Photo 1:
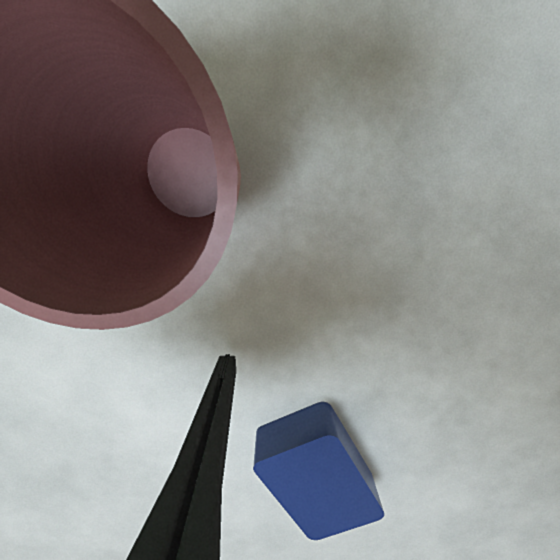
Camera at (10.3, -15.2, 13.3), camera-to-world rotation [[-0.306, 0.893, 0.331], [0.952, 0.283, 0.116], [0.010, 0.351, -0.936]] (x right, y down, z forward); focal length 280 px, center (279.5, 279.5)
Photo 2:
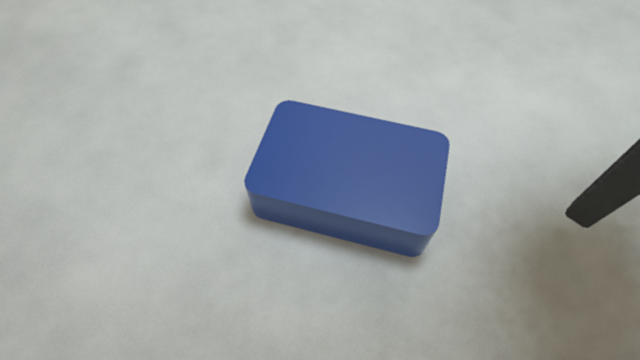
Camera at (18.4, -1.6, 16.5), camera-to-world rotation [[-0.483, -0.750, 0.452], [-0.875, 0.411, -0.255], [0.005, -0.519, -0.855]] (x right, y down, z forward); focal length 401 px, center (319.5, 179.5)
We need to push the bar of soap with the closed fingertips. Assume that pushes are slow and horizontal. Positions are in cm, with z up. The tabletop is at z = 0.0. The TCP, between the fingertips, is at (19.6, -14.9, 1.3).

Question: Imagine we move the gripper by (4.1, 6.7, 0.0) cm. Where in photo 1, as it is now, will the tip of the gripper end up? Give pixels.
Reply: (321, 446)

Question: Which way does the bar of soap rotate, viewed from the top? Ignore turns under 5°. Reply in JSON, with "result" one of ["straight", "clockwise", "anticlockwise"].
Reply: {"result": "clockwise"}
